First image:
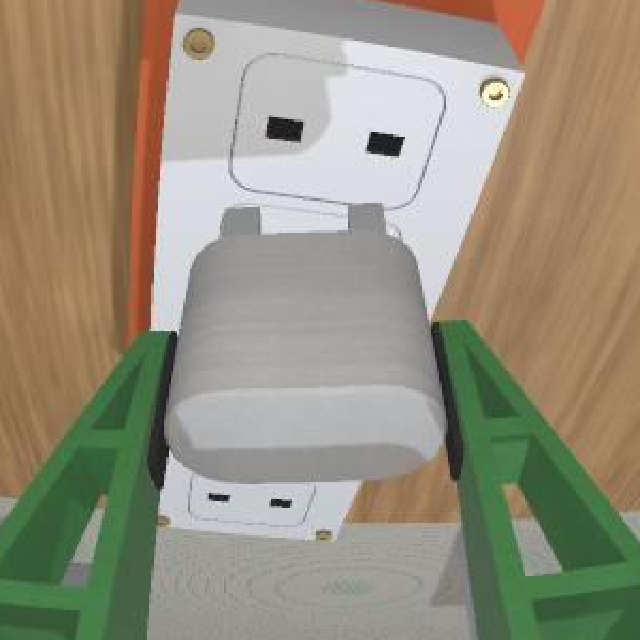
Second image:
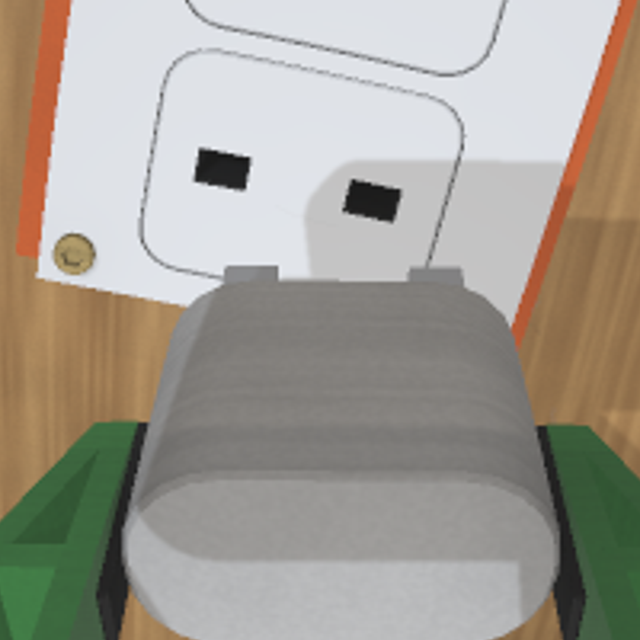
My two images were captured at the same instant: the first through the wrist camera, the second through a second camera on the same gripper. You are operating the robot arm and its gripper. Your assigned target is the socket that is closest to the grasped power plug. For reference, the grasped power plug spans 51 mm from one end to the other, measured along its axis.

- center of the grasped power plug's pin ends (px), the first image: (304, 212)
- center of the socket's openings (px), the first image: (335, 137)
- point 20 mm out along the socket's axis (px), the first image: (339, 191)
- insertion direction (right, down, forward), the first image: [-0.04, -0.61, 0.79]
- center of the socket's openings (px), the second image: (297, 185)
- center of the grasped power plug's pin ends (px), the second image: (343, 278)
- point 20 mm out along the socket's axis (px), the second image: (289, 240)
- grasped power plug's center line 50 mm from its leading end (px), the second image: (341, 559)
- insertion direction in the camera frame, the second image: [-0.01, -0.56, 0.83]
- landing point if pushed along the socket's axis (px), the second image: (345, 195)
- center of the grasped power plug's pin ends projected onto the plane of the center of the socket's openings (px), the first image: (302, 132)

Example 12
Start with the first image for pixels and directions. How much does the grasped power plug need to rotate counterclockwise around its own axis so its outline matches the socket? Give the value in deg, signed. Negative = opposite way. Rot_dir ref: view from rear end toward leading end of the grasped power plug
-12

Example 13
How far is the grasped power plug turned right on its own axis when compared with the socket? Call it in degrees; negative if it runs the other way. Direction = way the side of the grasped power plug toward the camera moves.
-12

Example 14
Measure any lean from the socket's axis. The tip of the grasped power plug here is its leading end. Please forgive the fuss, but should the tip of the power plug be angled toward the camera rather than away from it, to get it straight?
Yes

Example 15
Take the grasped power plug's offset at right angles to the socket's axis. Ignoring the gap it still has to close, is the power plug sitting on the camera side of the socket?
Yes

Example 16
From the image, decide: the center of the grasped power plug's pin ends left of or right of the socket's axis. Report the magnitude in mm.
left, 6.9 mm

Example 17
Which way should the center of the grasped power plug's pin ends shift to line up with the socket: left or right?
right

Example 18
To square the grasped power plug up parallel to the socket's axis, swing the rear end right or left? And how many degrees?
0°
